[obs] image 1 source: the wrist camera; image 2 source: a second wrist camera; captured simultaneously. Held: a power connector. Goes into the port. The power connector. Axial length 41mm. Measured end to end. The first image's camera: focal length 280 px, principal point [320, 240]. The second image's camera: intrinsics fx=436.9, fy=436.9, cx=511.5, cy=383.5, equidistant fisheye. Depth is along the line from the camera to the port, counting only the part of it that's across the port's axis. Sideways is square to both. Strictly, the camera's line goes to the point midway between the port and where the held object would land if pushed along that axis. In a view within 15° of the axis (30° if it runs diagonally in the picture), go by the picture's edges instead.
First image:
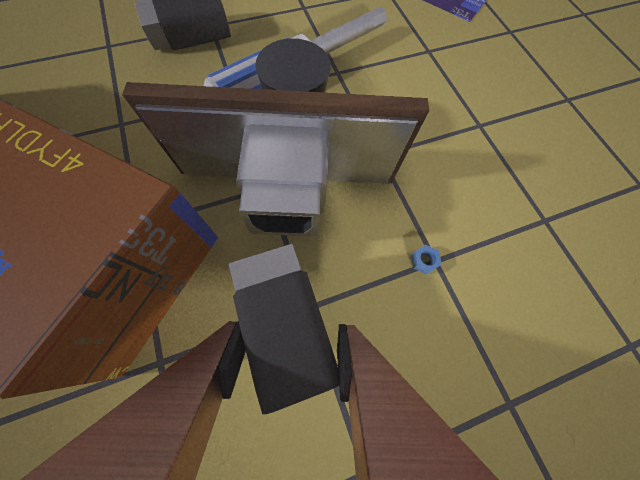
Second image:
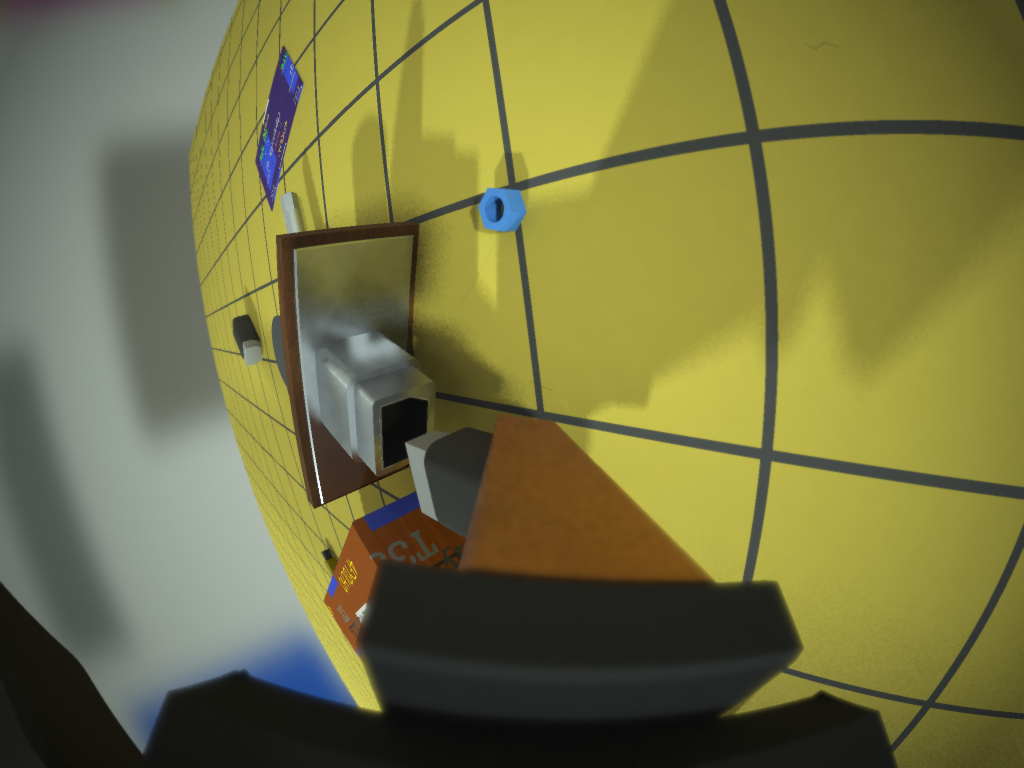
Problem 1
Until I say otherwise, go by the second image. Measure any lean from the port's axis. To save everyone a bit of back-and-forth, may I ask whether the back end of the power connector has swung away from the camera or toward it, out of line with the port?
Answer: Toward
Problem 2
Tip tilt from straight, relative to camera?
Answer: 17° away from the camera.
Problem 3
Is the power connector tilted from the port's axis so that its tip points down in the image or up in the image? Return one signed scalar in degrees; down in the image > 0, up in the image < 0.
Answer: +12
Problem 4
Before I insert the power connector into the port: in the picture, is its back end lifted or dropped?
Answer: Lifted
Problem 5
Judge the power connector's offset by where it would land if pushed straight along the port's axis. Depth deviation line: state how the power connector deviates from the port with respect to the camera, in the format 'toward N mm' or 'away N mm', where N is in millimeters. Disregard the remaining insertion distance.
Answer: away 5 mm
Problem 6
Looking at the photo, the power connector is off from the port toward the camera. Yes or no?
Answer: No
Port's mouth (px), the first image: [281, 224]
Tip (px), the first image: [264, 259]
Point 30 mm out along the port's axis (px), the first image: [274, 318]
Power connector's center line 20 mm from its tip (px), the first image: [282, 321]
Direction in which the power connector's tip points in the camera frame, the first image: [-0.32, -0.90, 0.31]
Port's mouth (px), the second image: [405, 430]
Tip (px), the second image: [435, 467]
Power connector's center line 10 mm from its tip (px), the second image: [460, 478]
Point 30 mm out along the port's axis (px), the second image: [482, 498]
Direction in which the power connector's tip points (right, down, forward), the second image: [-0.71, -0.11, 0.69]
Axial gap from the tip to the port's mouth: 12 mm
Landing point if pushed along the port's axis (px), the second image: [408, 443]
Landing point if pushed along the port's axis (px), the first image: [267, 225]
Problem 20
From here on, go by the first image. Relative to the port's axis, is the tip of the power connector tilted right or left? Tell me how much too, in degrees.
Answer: 20° left
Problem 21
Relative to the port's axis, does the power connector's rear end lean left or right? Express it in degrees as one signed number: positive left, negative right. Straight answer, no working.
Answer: -20
